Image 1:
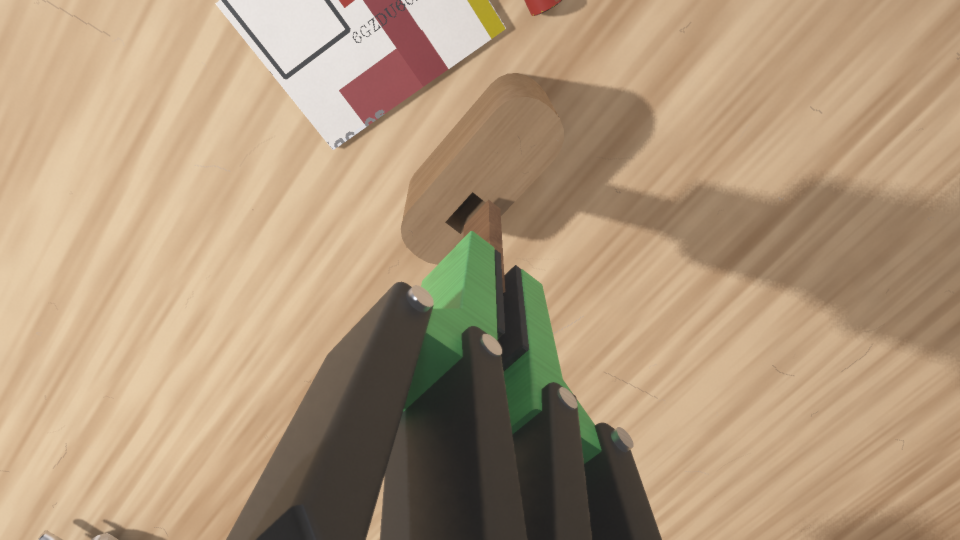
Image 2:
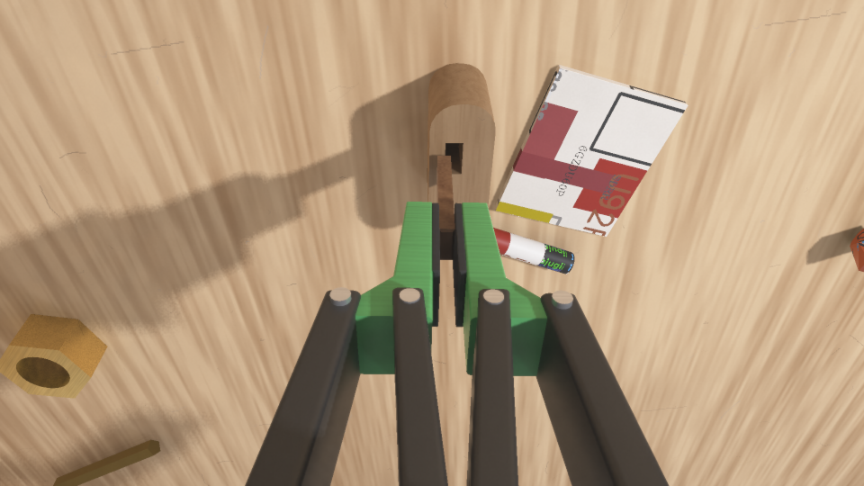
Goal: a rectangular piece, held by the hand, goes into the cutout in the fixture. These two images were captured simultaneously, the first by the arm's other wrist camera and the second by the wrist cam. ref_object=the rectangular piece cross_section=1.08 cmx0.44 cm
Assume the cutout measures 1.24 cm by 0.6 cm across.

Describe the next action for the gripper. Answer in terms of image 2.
Swing the rectangular piece's tail end 3.9° farther from the camera, pivoting on its leading end. Shift the rectangular piece 3.7 mm right and 2.5 mm closer to the camera. Then slide it straight in.
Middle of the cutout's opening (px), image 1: [466, 213]
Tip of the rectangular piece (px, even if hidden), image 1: [481, 216]
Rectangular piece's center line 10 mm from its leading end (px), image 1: [482, 232]
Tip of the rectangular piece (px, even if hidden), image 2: [443, 168]
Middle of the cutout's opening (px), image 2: [453, 158]
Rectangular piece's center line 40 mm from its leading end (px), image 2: [446, 236]
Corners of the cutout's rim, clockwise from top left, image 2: [445, 142], [463, 143], [461, 174], [444, 174]
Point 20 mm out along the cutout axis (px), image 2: [456, 192]
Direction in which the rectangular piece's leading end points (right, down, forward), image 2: [0.00, -0.58, 0.81]
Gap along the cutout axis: 1.9 mm
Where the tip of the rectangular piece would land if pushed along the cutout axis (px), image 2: [443, 166]
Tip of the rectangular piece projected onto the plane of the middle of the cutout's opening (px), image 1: [481, 213]
